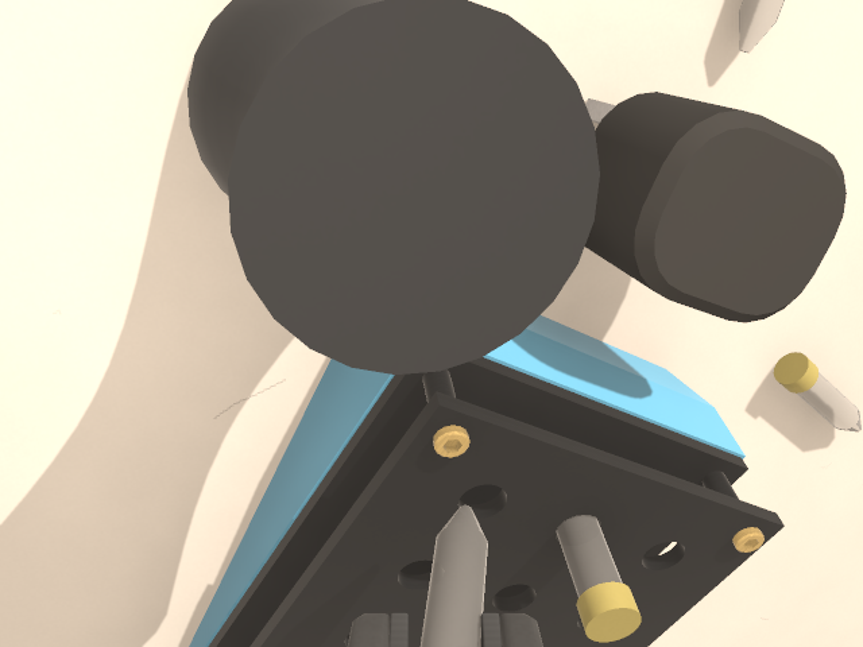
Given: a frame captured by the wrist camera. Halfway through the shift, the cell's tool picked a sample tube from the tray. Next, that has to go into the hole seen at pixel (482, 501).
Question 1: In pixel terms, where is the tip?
[465, 509]
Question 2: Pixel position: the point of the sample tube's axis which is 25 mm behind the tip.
[450, 643]
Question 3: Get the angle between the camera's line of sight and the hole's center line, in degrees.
50°
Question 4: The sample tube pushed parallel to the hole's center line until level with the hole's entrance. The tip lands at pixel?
[457, 473]
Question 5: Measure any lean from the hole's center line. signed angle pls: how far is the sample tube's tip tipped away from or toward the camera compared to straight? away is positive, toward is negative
+7°
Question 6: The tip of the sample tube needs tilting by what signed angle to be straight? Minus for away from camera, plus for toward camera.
+7°
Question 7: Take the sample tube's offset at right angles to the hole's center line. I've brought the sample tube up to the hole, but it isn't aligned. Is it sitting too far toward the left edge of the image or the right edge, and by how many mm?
The left edge, 3.1 mm
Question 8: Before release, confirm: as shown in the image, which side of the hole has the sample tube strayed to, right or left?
Left
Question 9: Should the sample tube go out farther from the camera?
Yes
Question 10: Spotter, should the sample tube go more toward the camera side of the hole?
No
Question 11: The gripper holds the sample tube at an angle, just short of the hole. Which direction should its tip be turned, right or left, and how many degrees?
Left, 14 degrees
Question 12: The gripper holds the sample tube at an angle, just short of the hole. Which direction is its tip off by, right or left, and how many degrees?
Right, 14 degrees
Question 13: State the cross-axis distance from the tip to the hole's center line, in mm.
9.2 mm
